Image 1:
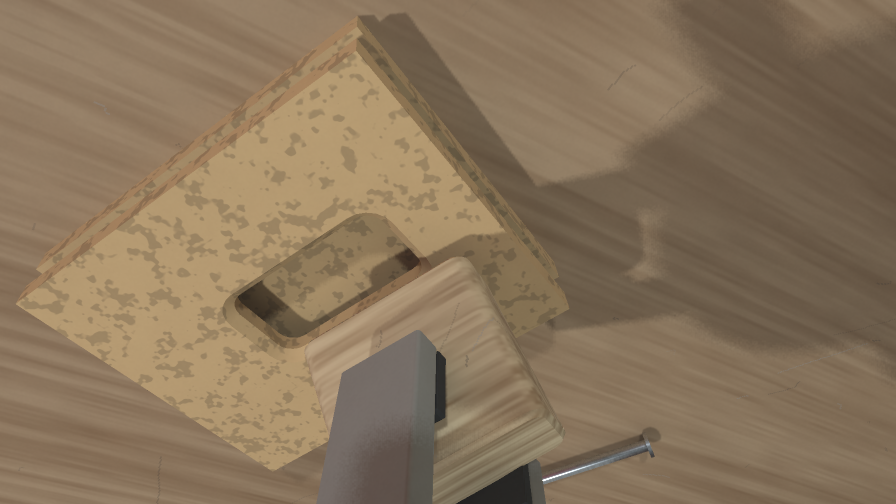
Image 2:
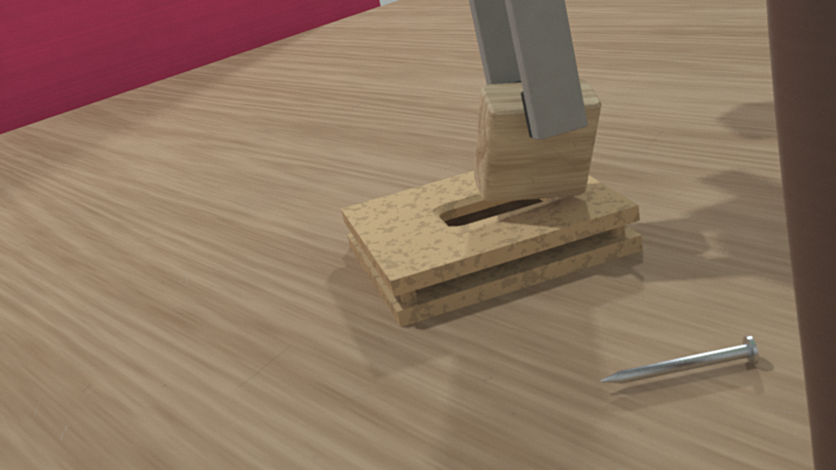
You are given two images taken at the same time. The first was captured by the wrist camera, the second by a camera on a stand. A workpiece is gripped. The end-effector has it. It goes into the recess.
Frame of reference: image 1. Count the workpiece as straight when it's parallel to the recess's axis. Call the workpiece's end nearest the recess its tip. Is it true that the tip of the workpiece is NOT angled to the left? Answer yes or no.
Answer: no
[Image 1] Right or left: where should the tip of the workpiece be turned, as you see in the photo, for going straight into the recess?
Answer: right
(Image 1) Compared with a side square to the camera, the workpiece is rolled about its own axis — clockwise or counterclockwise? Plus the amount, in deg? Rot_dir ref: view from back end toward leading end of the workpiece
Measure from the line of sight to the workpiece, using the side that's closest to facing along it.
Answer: Counterclockwise, 14 degrees
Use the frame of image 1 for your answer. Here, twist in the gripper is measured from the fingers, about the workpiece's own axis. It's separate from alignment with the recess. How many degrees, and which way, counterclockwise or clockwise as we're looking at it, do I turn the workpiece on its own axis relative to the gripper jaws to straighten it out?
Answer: 6 degrees counterclockwise
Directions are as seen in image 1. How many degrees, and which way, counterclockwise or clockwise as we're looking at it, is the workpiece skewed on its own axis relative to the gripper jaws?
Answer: 6 degrees clockwise
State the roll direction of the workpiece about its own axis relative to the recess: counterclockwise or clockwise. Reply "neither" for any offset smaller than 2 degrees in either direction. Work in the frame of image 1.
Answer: Clockwise
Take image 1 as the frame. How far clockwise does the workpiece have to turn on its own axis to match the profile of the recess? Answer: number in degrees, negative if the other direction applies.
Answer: -9
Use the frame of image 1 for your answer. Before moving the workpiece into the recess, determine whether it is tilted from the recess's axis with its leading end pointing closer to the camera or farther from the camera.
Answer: Closer
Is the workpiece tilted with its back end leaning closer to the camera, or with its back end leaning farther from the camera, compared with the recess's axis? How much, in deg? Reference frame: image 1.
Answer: Farther, 10 degrees
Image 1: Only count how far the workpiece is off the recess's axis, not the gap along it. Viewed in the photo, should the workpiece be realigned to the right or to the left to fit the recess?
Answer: Left
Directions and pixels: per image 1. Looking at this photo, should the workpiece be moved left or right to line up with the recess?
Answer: It should be moved left.
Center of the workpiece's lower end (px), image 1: (397, 317)
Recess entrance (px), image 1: (327, 293)
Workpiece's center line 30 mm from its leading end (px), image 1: (454, 454)
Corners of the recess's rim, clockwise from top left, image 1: (224, 310), (370, 214), (430, 276), (289, 361)
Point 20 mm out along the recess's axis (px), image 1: (321, 367)
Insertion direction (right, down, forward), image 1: [-0.09, -0.60, 0.79]
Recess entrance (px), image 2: (493, 202)
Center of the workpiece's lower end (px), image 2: (529, 184)
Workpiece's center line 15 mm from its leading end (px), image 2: (534, 147)
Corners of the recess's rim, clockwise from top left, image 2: (435, 208), (531, 180), (553, 196), (452, 226)
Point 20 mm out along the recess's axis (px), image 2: (484, 147)
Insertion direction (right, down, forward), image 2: [0.18, 0.90, 0.40]
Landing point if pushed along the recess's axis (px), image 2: (531, 202)
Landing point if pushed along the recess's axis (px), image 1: (396, 295)
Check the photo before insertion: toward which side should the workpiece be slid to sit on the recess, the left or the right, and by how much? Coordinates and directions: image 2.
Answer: The left, 12.7 mm
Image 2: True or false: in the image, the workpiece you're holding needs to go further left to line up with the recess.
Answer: True
